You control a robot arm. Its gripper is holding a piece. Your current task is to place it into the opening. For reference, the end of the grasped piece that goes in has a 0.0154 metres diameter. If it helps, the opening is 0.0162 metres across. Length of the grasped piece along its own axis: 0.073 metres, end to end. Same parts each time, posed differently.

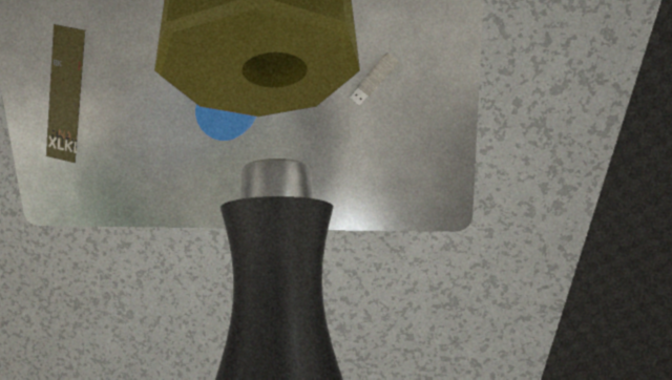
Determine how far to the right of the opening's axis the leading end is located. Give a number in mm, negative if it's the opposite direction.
0.0

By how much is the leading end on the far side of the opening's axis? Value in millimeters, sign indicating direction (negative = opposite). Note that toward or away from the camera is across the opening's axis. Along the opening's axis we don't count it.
0.0
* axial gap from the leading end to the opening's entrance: 25.1 mm

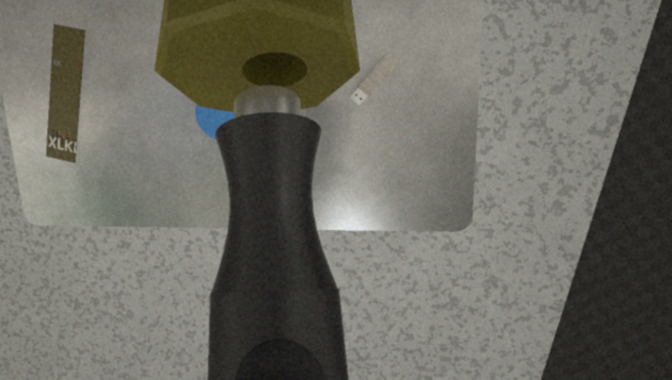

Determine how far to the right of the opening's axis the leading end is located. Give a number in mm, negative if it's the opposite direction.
-1.9

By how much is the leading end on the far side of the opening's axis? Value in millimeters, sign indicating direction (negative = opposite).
-1.5
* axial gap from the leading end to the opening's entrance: 9.1 mm

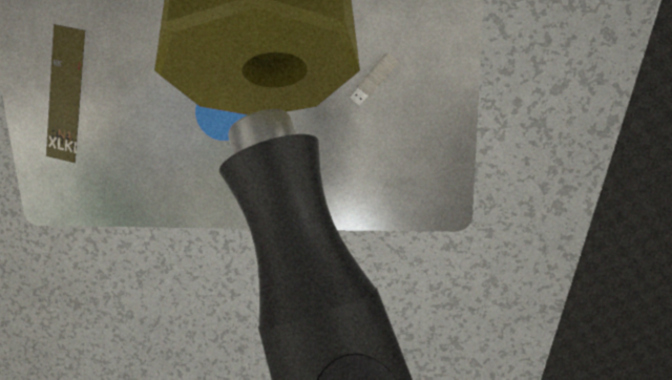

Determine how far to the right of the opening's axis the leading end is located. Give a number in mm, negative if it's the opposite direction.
-3.9

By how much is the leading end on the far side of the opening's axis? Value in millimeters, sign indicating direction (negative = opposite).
1.7
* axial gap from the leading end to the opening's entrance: 13.7 mm

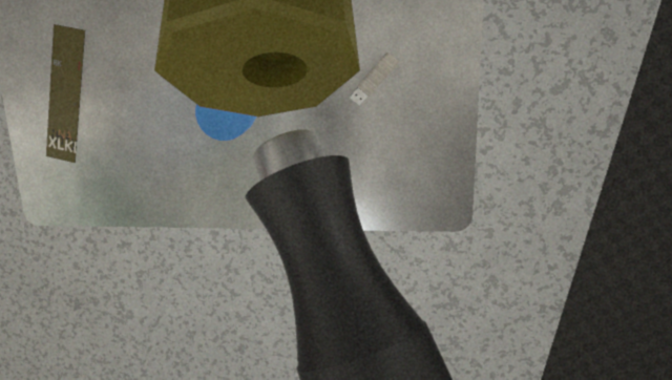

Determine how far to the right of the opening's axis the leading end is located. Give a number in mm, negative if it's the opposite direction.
2.0
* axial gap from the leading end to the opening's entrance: 19.8 mm

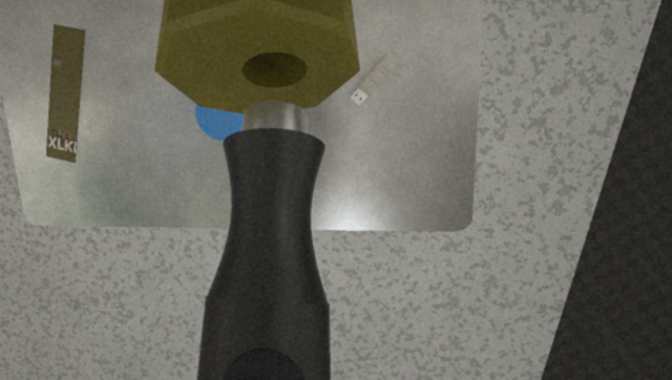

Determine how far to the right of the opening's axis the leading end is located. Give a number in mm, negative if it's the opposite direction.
0.0

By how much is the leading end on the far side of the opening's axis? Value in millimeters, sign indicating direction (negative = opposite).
2.1
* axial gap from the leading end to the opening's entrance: 10.8 mm

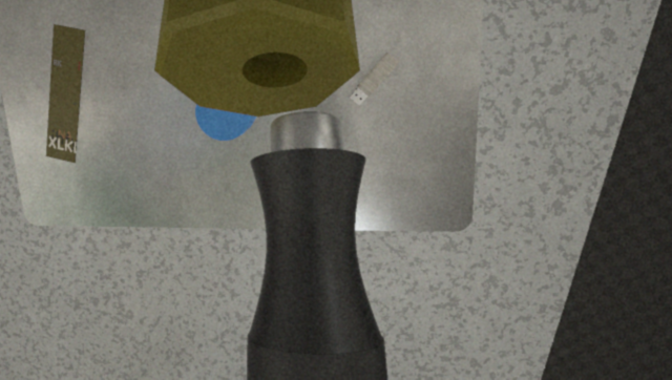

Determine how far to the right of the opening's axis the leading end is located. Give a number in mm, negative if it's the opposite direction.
6.7

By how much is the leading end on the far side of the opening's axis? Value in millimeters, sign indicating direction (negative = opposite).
-5.0
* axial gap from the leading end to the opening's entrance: 16.6 mm

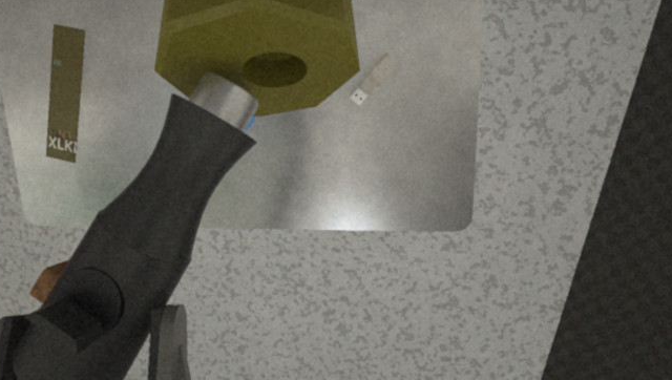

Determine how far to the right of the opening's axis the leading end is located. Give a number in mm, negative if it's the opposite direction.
-10.3

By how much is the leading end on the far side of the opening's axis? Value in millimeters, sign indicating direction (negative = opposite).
1.7
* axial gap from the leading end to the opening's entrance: 4.1 mm

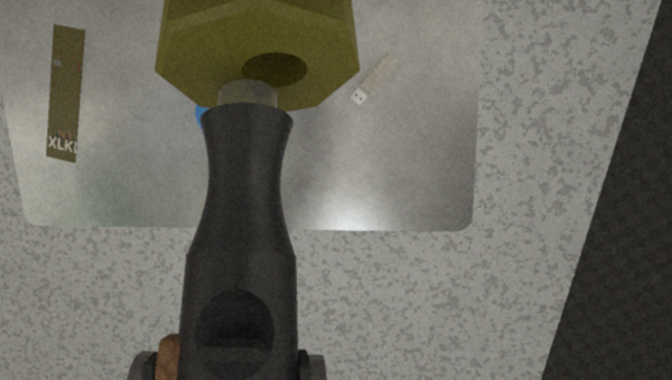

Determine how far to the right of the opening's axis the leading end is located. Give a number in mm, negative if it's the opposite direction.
-6.8

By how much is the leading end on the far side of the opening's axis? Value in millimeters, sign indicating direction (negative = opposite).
7.3
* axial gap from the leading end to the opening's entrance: 2.2 mm
